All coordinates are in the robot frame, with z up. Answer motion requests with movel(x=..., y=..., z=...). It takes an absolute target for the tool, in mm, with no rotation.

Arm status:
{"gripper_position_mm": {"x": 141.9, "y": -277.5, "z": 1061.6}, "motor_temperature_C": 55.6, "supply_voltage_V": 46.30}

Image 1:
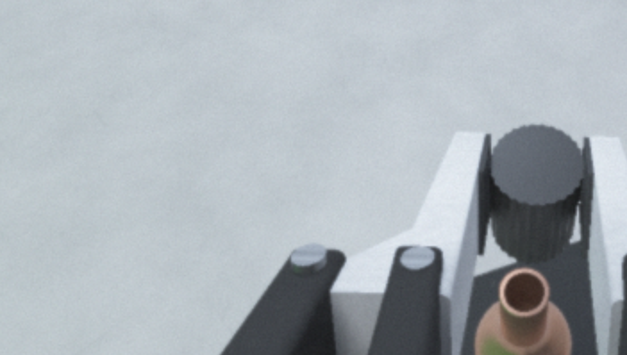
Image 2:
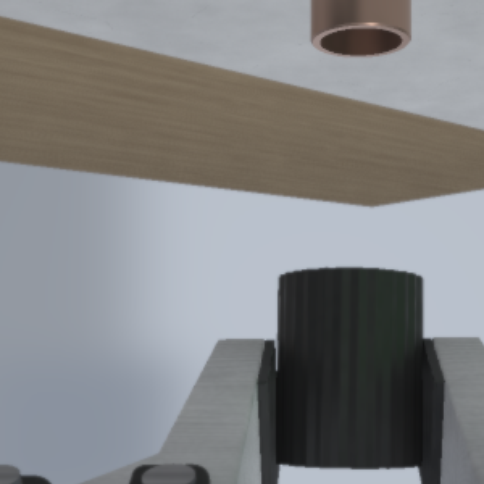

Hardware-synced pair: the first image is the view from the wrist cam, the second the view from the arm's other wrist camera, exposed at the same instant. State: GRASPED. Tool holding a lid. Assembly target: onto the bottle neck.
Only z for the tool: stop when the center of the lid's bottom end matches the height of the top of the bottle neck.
movel(x=141.9, y=-277.5, z=1029.9)
